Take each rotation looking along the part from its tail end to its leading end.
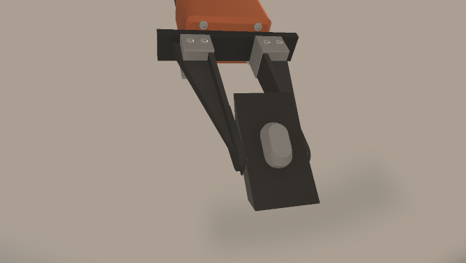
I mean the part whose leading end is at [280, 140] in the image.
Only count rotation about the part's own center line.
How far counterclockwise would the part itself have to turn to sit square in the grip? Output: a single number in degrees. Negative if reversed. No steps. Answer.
0
